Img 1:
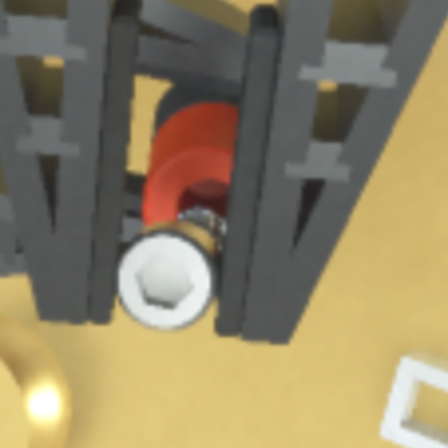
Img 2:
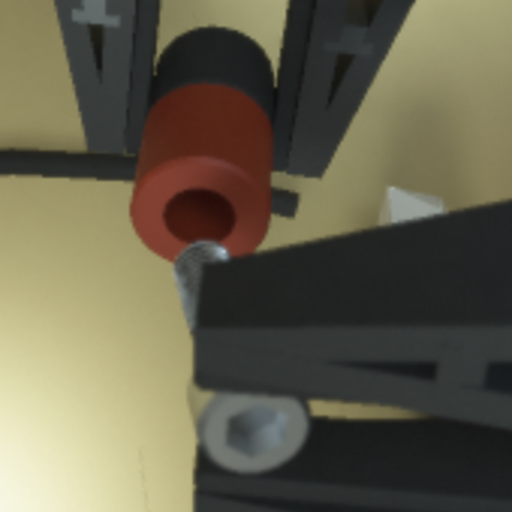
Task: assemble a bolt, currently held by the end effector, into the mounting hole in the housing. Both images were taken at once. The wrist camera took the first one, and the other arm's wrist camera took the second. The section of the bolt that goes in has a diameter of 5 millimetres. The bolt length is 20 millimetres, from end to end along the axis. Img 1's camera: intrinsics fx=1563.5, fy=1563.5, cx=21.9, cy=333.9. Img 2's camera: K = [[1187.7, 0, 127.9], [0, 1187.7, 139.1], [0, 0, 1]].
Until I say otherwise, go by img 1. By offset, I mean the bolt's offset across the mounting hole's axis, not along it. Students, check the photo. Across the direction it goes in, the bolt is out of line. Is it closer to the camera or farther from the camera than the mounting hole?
Closer
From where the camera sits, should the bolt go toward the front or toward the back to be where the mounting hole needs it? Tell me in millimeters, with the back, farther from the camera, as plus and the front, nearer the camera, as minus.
+1 mm
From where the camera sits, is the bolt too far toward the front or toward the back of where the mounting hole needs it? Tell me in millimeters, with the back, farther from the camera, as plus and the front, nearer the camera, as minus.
-1 mm
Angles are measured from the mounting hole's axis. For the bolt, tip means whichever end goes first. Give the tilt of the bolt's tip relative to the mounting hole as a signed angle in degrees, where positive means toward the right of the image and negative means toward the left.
+7°
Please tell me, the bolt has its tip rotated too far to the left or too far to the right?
Too far to the right.
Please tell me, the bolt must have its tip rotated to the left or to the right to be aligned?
To the left.
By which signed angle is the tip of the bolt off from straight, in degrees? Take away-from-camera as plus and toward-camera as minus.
+14°
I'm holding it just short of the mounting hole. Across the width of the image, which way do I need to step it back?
To the right.
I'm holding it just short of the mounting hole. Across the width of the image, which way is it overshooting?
To the left.
